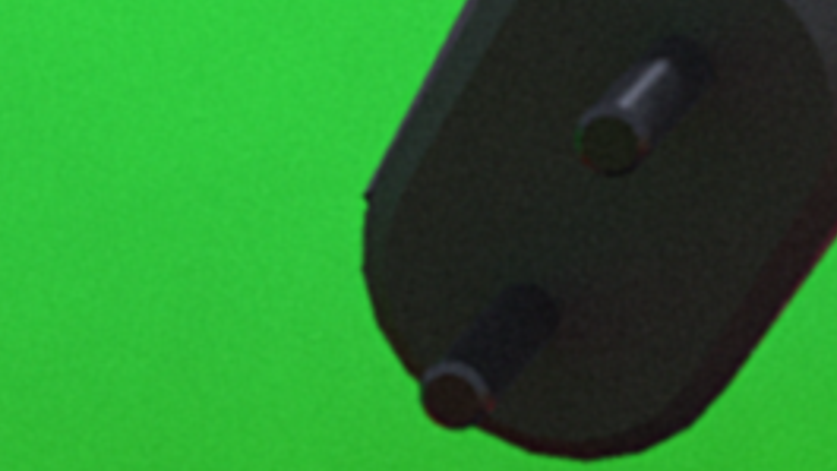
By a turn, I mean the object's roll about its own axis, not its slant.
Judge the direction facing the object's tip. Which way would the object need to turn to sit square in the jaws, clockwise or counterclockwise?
Clockwise
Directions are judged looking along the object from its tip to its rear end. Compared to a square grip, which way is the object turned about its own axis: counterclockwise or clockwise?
Counterclockwise
